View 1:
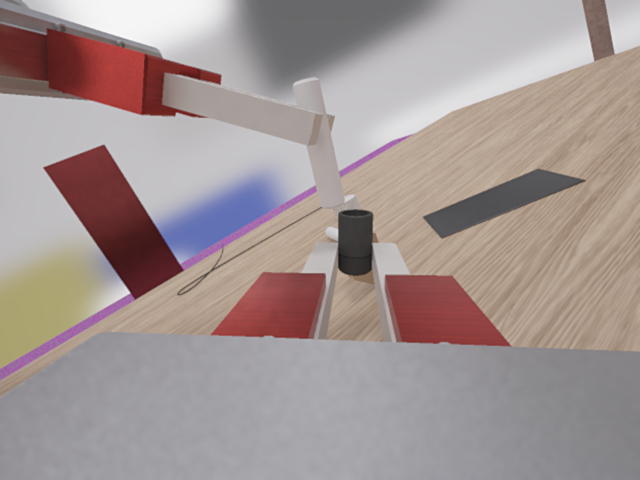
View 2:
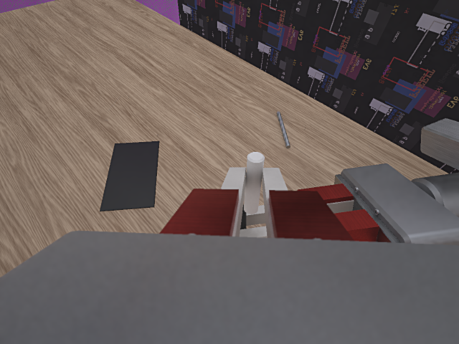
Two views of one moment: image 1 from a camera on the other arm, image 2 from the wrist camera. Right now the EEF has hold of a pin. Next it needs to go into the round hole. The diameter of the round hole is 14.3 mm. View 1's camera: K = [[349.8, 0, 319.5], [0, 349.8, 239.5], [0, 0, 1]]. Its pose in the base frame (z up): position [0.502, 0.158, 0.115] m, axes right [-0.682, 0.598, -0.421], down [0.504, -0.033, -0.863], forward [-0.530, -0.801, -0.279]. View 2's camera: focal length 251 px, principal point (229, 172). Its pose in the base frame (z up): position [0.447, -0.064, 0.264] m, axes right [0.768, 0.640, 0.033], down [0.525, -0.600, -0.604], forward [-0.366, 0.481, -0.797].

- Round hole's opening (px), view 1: (355, 212)
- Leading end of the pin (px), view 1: (333, 205)
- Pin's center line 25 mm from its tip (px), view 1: (321, 153)
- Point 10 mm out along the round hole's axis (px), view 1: (355, 193)
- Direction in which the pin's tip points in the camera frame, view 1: [0.23, 0.92, 0.31]
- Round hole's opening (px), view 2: (236, 208)
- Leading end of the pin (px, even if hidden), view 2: (250, 209)
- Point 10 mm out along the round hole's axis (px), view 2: (235, 199)
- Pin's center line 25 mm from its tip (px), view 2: (252, 188)
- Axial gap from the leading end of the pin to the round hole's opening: 6.1 mm
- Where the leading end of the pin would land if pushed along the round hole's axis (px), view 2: (250, 215)
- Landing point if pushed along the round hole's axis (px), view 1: (333, 218)
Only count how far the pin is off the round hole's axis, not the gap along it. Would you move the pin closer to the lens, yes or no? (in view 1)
No
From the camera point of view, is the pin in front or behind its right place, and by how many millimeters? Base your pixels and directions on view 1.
In front, 11.2 mm
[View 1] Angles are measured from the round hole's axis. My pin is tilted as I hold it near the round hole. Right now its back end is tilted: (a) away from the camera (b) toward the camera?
b
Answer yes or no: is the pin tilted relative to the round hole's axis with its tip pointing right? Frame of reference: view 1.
Yes
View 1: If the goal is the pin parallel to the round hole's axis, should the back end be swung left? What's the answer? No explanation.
No
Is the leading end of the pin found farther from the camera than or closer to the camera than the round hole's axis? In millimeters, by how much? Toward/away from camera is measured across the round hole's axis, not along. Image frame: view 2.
9.3 mm closer
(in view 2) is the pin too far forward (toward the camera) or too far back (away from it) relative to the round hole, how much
too far forward, 9.3 mm
